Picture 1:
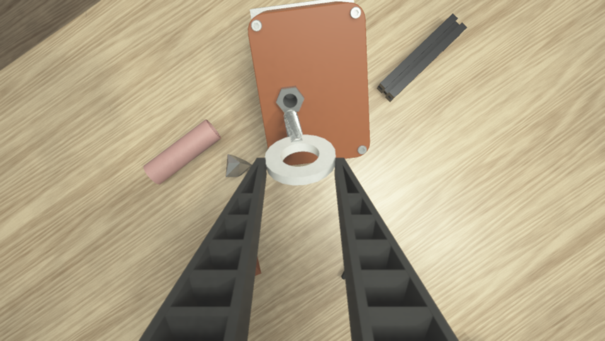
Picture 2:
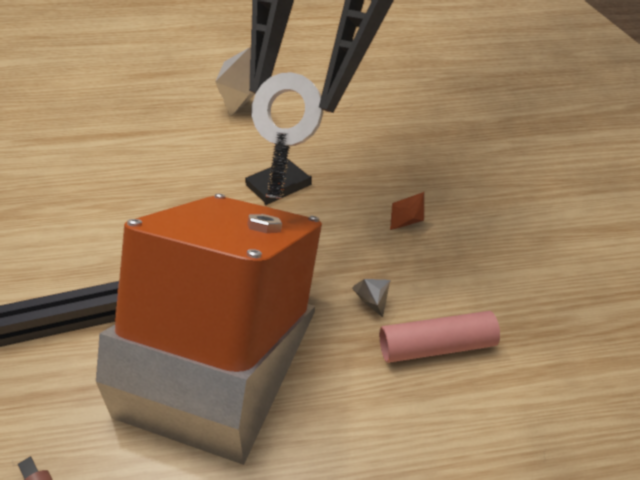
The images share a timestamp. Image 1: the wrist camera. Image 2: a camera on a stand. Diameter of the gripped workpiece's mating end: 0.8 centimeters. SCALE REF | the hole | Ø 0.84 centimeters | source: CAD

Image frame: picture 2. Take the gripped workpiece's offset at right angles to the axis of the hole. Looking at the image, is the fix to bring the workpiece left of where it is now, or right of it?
The fix is to bring it left.

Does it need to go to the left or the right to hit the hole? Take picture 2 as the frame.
left

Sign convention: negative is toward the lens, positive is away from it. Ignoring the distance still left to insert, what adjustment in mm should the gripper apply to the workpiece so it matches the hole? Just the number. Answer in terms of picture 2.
-5.5

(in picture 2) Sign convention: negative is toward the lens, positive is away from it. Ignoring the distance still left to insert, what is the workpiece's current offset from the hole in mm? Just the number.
5.5

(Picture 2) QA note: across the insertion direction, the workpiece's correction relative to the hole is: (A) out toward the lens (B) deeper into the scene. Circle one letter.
A

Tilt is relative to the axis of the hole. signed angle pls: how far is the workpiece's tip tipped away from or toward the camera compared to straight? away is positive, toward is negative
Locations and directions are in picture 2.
-13.6°

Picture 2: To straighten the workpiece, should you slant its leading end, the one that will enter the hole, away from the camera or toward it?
away

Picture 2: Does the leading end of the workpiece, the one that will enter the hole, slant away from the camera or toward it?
toward
